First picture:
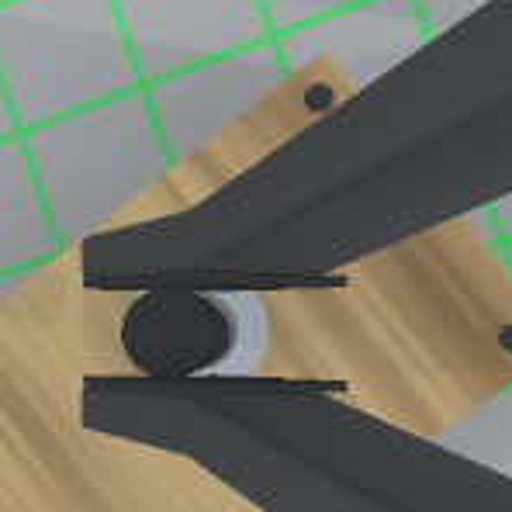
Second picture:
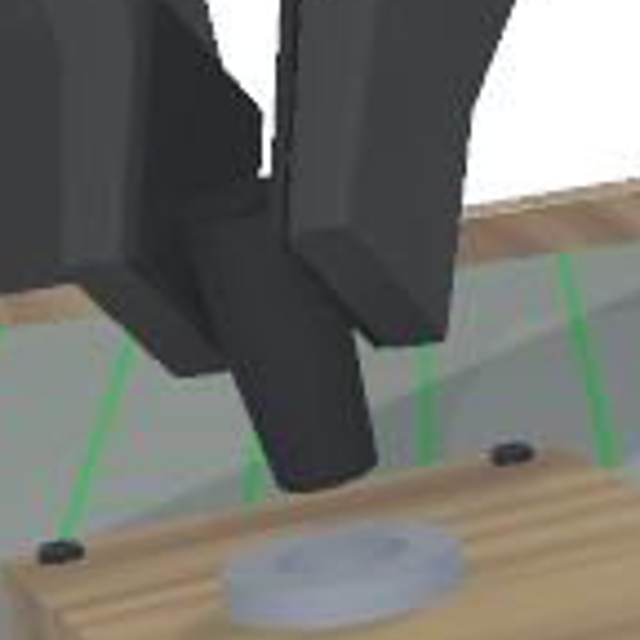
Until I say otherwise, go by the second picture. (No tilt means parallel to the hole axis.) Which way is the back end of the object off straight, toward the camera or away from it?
Toward the camera, by 7°.
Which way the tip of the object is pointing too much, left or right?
It points too much to the right.
